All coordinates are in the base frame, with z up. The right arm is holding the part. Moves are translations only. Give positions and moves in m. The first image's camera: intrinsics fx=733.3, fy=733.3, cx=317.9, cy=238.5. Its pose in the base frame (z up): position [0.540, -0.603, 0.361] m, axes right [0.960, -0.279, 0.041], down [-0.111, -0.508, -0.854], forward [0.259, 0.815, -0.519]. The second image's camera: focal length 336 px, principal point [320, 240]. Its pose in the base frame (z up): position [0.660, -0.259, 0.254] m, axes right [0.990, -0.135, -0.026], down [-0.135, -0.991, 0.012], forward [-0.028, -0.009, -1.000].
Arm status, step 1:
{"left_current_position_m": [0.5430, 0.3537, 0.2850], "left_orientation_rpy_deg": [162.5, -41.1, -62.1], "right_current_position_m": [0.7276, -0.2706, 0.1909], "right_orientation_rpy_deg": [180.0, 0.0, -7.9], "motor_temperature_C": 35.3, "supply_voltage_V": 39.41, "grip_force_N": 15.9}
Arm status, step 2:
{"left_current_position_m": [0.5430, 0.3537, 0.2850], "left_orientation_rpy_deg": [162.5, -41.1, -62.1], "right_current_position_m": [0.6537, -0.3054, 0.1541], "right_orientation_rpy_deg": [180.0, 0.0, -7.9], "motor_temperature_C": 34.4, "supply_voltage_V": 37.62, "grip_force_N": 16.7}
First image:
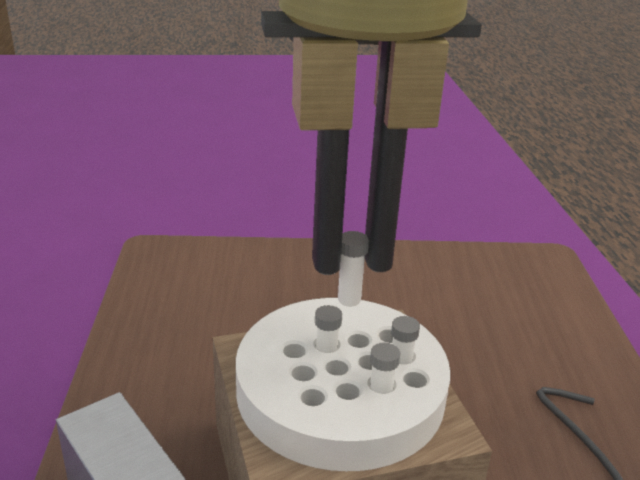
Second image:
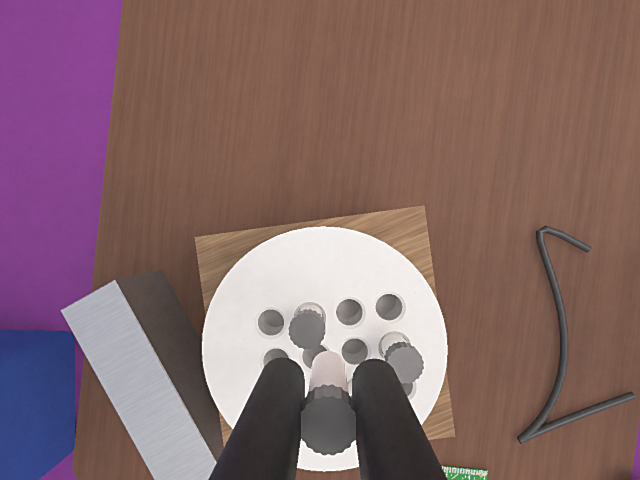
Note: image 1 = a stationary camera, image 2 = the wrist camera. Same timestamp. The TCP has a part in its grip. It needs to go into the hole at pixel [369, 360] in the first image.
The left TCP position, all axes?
[0.5430, 0.3537, 0.2850]

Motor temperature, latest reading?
34.4 C
